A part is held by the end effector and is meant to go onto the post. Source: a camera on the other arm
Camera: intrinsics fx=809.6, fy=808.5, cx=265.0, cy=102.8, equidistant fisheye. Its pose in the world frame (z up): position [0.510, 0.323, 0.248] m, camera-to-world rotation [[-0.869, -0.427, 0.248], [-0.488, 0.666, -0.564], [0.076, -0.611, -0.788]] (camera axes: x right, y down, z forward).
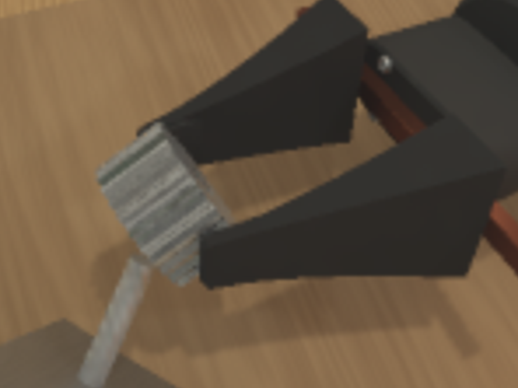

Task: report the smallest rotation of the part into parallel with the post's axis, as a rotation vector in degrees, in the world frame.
[-14, 17, 20]
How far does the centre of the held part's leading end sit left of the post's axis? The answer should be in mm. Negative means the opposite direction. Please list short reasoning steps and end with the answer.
Leading end at [140, 227], post at [143, 260]
Gap along the axis ≈ 9.6 mm
Pushed straight on, it lands at [126, 258]
Its miss has a component of 16.9 px left
Scale that way ≈ 3.71 px/mm
Offset = 16.9 / 3.71 = 4.6 mm
=> +4.6
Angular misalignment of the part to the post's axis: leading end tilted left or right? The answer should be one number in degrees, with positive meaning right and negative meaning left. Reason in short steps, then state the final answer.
Leading end at [140, 227]
20 mm back along its center line: [200, 182]
If it were straight, that would be at [170, 159]
The difference has a component of 37.1 px right
At about 3.83 px/mm, that's 37.1 / 3.83 = 9.7 mm
Its rear end leans asin(9.7 / 20) = 29° that way, so its leading end points left
=> -29
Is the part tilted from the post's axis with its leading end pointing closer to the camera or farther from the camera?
Closer
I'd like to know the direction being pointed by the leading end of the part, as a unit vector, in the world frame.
[0.44, 0.81, -0.40]
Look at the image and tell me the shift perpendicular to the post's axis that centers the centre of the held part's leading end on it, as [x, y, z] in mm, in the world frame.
[-3.1, -3.4, -3.9]
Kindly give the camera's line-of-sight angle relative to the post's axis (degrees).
71°
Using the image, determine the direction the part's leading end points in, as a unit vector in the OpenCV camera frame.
[-0.80, 0.59, -0.04]
